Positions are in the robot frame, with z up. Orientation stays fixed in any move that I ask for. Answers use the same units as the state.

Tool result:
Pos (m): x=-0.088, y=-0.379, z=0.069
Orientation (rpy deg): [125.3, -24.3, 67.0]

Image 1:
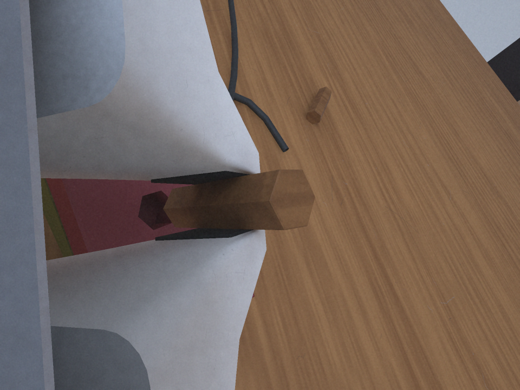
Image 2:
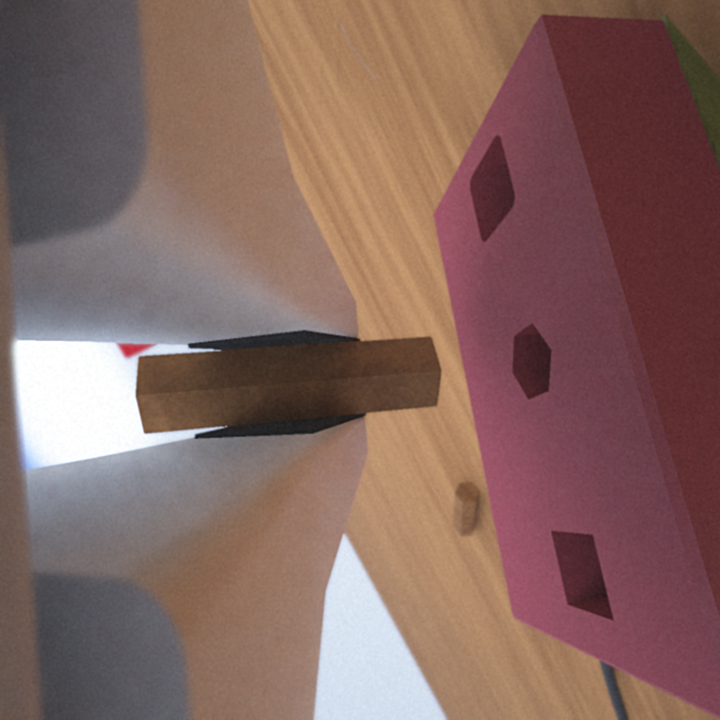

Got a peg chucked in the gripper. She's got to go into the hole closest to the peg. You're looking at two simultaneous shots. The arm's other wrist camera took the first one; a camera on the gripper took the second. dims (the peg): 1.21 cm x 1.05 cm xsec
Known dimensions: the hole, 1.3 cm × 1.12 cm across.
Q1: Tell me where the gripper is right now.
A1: x=-0.088, y=-0.379, z=0.069
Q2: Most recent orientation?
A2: [125.3, -24.3, 67.0]
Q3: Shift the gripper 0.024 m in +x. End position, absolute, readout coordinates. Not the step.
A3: x=-0.064, y=-0.379, z=0.069
